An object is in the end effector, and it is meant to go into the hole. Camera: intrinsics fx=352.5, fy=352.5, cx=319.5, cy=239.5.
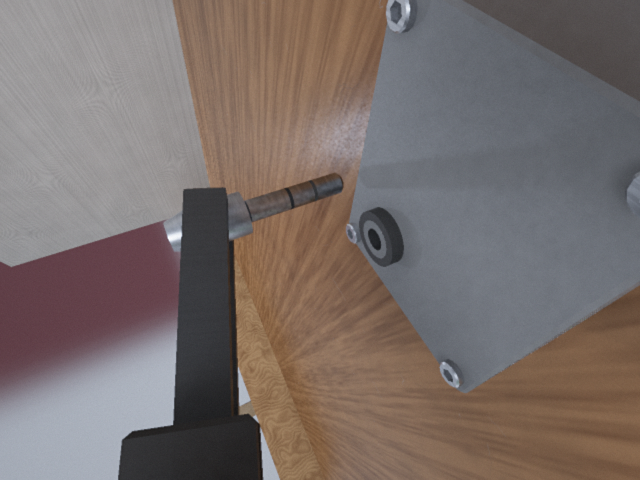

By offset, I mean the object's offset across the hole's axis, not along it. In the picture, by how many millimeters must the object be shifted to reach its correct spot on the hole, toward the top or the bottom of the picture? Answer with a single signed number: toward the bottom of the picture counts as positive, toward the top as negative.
+19.0 mm
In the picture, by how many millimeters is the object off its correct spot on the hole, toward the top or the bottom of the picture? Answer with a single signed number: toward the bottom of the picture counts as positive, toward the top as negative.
-19.0 mm
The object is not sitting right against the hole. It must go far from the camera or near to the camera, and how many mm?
Near to the camera, by 8.8 mm.
